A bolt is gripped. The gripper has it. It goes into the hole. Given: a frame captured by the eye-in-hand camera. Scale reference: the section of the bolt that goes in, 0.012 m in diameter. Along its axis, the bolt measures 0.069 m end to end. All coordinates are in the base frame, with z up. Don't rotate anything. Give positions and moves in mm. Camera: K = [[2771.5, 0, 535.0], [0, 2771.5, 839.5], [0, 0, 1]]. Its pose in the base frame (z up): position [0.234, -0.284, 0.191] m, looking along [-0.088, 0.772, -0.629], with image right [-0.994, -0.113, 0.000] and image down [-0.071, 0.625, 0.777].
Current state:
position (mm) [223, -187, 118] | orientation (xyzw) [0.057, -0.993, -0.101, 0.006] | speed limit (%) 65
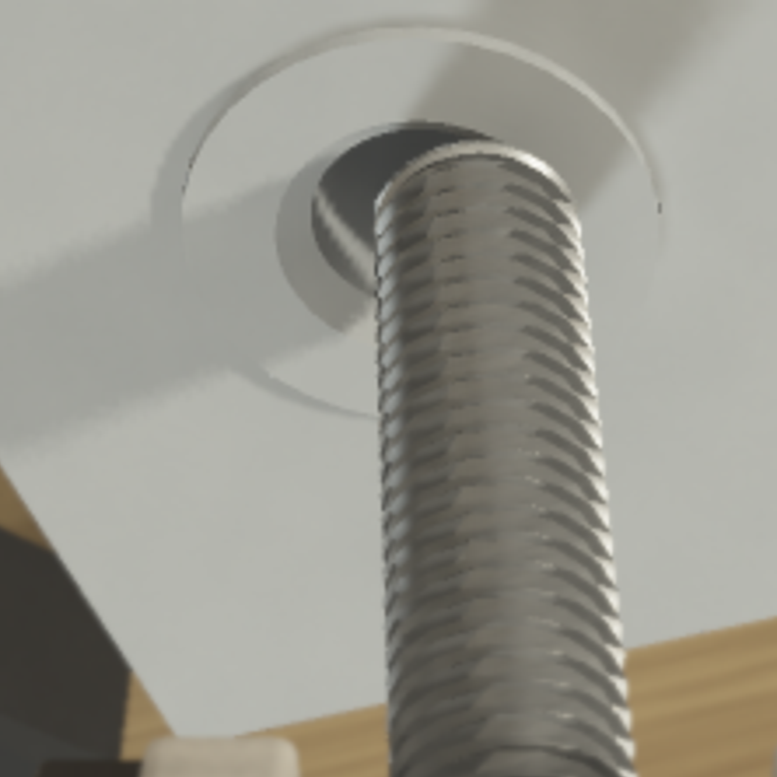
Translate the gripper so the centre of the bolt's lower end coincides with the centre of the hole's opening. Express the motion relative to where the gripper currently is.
[3, 4, -2]
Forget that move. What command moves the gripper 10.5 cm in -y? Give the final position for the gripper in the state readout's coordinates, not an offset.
[223, -292, 118]
